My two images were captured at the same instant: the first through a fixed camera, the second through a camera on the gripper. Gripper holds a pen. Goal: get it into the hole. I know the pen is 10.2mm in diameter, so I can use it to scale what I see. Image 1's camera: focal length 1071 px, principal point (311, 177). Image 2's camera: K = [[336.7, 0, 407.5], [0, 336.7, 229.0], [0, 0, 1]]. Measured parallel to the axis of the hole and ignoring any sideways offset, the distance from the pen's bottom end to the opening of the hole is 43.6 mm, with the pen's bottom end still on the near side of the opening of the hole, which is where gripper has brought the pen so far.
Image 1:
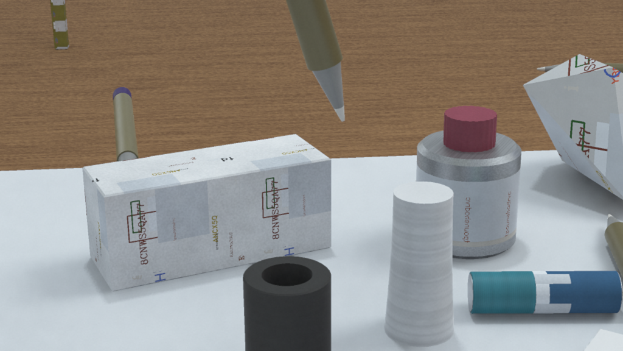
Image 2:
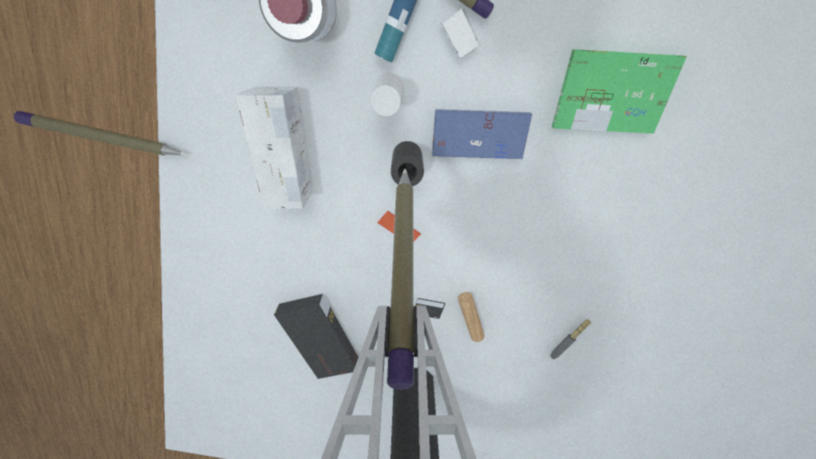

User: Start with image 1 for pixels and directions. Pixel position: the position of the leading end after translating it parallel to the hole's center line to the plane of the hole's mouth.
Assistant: (342, 260)

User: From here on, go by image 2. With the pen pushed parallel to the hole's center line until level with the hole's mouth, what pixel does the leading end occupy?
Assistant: (405, 148)

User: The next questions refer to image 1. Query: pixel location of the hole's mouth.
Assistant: (287, 274)

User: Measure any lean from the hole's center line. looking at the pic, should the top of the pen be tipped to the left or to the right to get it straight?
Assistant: right

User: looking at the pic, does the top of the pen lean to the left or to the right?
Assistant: left

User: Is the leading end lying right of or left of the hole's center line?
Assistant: right

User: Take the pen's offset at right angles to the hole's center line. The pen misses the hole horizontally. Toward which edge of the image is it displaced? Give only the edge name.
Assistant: right

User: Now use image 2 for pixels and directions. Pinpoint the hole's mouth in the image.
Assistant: (407, 172)

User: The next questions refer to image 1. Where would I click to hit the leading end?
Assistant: (343, 120)

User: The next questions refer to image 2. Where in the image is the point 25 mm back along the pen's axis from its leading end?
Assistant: (404, 197)

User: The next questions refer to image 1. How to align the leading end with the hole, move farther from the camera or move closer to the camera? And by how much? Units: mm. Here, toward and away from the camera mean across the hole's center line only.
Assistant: 9 mm closer

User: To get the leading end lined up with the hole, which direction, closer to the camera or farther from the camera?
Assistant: closer

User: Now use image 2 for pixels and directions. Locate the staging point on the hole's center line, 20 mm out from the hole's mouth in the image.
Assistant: (407, 182)

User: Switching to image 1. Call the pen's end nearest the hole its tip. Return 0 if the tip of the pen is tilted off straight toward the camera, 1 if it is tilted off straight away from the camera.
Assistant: 1

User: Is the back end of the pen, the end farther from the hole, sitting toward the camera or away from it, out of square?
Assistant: Toward the camera

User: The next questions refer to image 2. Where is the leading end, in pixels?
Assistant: (405, 169)

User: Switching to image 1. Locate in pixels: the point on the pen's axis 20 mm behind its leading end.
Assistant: (323, 57)

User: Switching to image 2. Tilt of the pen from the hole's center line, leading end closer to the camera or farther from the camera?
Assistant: closer

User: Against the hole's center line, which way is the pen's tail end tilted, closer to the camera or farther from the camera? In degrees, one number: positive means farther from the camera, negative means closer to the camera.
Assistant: +17
